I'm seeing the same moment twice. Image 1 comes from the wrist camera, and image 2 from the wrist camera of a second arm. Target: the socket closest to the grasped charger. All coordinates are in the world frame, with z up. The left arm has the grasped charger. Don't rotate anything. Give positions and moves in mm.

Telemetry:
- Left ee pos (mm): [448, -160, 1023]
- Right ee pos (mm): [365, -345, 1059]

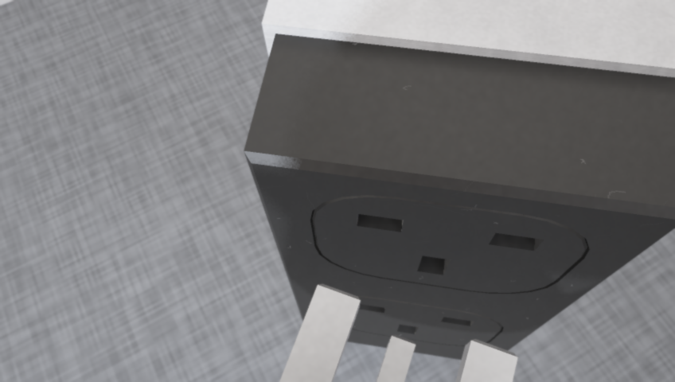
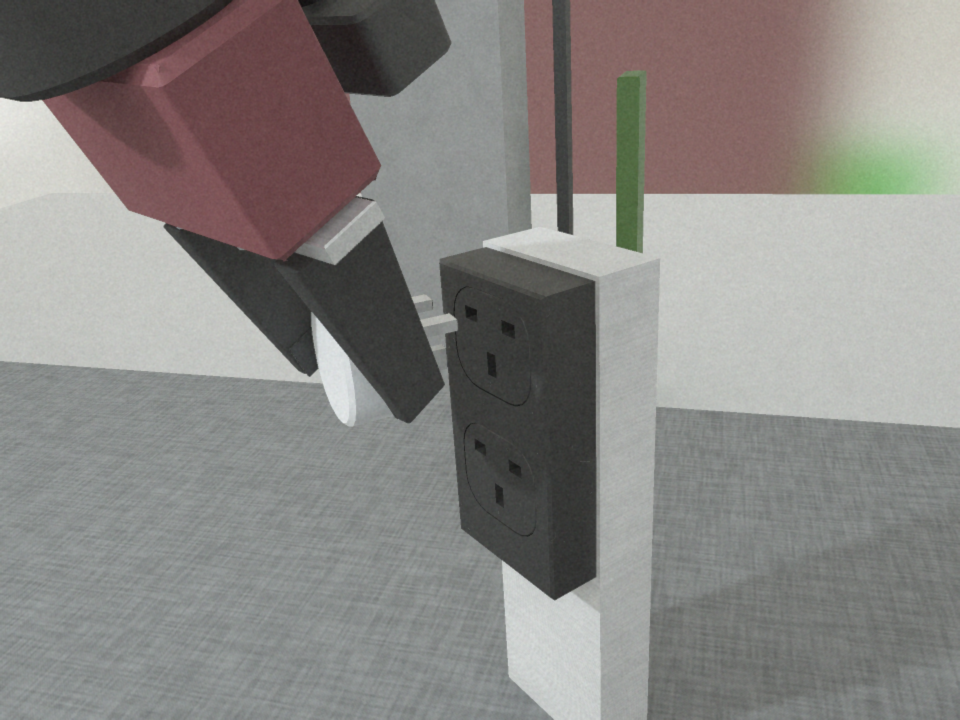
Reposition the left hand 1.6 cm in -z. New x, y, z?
[448, -160, 1007]
